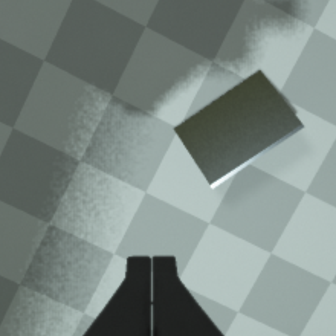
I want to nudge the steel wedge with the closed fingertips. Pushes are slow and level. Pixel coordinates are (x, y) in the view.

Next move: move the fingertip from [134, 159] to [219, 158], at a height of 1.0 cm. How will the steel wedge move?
It slides, and turns counterclockwise by about 10° (seen from above).
